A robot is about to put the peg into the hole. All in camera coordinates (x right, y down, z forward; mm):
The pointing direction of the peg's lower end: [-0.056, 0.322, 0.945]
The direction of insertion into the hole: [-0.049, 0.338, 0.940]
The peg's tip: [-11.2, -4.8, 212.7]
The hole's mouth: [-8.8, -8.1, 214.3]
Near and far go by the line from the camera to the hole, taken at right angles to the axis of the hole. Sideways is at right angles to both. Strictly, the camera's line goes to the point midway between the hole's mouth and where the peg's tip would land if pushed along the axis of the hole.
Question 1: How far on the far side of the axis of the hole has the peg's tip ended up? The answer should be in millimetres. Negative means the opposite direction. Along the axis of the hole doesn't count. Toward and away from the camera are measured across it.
-3.6
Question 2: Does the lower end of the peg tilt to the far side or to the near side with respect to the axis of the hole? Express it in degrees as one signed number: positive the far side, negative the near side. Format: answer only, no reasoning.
1
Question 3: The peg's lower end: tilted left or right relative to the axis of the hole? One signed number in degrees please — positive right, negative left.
0
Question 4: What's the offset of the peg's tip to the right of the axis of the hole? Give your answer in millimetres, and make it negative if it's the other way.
-2.4
